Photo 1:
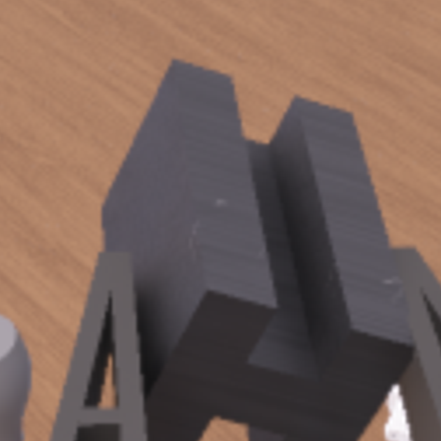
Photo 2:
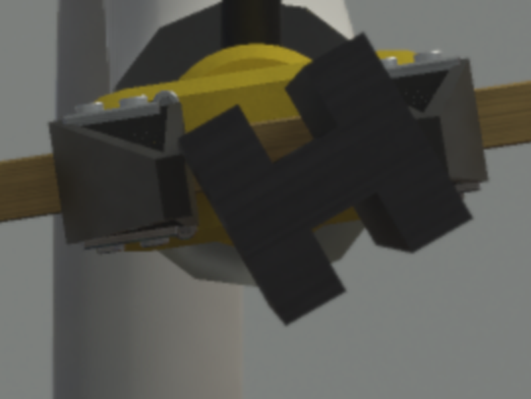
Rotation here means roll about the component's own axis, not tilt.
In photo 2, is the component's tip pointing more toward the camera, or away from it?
Toward
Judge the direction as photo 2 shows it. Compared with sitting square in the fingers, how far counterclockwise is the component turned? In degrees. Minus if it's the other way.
21
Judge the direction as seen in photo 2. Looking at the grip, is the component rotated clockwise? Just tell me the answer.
No
